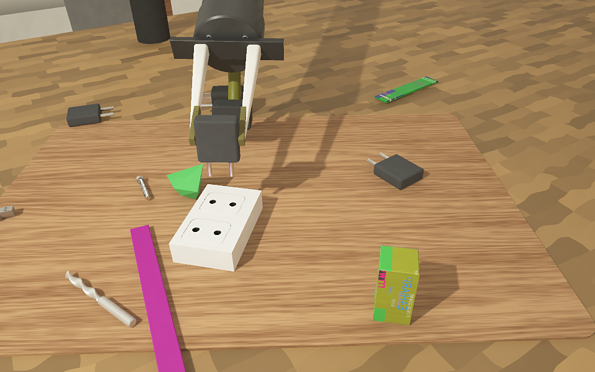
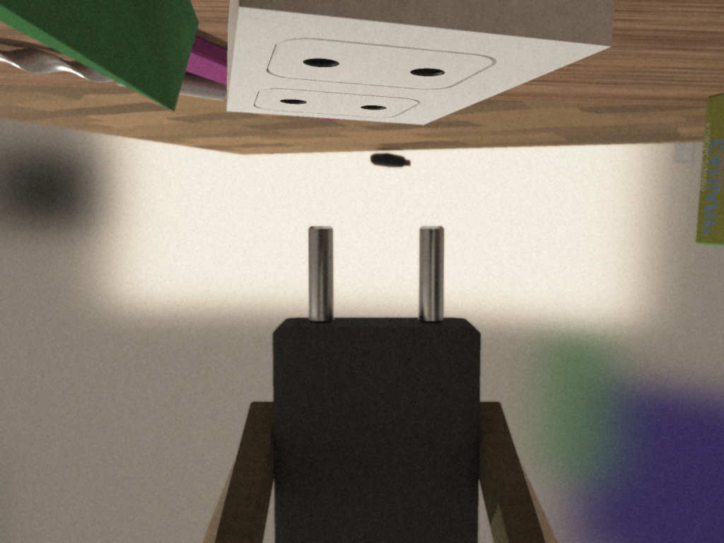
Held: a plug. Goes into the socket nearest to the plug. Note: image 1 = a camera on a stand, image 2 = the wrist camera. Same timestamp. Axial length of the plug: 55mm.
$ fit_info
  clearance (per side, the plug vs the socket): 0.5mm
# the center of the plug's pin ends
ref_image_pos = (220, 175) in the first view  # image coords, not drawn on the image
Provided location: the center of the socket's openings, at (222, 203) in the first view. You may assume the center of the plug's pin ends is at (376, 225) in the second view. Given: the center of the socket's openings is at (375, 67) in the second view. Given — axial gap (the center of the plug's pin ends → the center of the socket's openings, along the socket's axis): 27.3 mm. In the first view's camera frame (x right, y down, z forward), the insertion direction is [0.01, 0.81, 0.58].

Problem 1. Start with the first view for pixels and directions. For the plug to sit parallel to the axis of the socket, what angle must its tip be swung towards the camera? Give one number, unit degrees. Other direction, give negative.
-1
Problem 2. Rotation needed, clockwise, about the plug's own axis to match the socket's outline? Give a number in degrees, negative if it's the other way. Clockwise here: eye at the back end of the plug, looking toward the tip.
13
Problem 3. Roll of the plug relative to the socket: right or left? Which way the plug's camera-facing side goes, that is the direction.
right
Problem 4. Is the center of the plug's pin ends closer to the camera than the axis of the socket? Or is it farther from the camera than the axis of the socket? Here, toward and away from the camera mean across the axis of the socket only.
farther
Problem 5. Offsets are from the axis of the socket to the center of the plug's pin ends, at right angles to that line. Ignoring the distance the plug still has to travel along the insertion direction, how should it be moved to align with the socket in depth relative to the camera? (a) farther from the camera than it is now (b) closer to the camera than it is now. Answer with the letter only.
b
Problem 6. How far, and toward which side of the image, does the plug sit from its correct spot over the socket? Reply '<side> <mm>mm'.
right 2mm
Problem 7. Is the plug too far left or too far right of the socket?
right
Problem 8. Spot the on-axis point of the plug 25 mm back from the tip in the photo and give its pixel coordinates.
(218, 150)
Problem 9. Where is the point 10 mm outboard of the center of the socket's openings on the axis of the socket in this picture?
(221, 194)
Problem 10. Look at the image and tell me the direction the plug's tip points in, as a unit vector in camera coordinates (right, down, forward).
[-0.02, 0.82, 0.57]
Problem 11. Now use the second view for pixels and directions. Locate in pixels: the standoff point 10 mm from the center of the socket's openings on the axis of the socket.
(373, 126)
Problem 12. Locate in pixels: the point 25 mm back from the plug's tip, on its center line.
(376, 369)
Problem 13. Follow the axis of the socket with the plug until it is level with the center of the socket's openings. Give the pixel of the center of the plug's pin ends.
(381, 62)
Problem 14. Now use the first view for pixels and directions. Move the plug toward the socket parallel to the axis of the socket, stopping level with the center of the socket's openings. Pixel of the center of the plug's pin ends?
(224, 200)
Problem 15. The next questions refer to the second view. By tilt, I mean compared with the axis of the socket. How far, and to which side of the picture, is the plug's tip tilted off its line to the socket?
2° to the left
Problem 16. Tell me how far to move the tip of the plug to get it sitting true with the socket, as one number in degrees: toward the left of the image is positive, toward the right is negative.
-2°
